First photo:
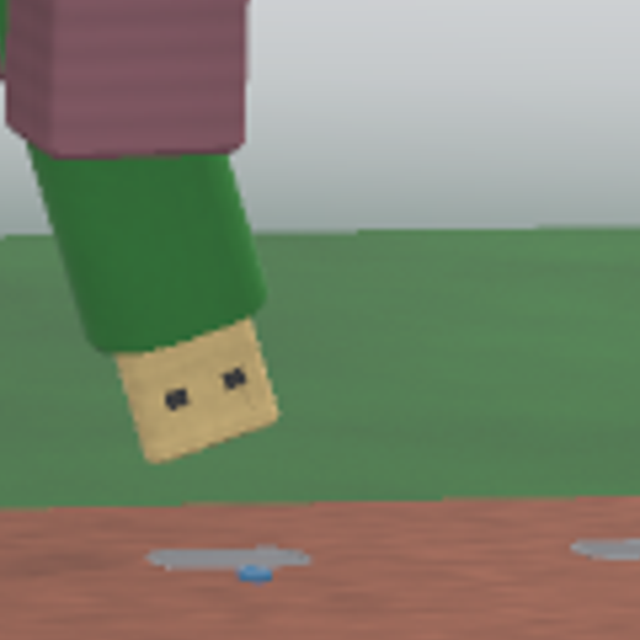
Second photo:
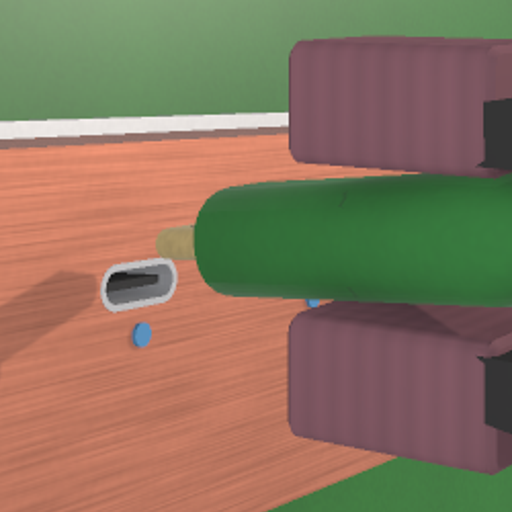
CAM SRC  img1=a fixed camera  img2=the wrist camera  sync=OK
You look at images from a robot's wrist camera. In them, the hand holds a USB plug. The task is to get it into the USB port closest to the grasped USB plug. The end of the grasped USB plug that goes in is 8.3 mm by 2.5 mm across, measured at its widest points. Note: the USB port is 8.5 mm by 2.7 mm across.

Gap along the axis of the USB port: 6 mm
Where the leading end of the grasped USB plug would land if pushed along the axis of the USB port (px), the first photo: (210, 540)
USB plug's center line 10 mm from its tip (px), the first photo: (164, 275)
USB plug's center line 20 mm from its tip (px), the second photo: (351, 237)
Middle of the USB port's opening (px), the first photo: (228, 558)
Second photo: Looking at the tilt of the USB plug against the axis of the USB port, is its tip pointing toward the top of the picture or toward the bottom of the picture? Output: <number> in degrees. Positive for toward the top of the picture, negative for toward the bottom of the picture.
-1.1
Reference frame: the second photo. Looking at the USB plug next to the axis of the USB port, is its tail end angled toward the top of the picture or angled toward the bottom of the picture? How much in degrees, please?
1.1 deg up
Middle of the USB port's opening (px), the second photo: (139, 283)
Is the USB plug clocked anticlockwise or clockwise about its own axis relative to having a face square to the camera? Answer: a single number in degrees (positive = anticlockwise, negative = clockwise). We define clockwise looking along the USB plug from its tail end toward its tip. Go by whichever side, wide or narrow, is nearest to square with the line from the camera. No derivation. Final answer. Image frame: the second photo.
+7.9
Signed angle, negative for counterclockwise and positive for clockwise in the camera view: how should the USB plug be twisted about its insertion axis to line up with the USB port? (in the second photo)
3.4°
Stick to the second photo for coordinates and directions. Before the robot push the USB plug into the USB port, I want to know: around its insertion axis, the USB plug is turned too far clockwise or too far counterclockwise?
Too far counterclockwise
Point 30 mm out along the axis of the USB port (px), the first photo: (243, 35)
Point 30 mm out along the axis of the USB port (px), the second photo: (451, 302)
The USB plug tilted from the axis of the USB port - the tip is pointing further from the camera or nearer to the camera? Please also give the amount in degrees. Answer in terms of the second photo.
17.7 deg further
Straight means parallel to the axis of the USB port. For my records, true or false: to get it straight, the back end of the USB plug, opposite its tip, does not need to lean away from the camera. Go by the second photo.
False
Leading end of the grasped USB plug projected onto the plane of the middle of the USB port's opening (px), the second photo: (142, 236)
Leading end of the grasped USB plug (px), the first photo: (213, 440)
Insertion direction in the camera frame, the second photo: [-0.86, 0.07, 0.50]
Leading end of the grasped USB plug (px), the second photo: (196, 238)
